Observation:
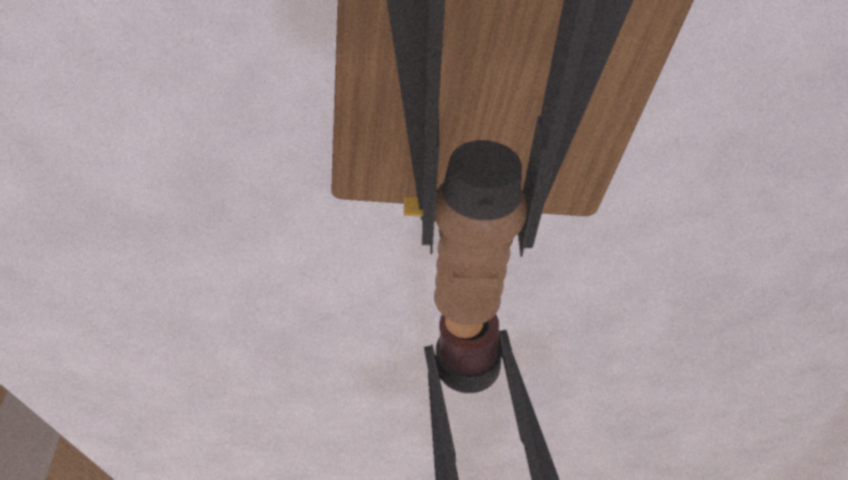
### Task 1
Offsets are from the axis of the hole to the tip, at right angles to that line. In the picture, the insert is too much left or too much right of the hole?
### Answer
Too much left

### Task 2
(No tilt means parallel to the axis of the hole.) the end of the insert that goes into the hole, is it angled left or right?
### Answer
left

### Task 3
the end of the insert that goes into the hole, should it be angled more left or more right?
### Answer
right
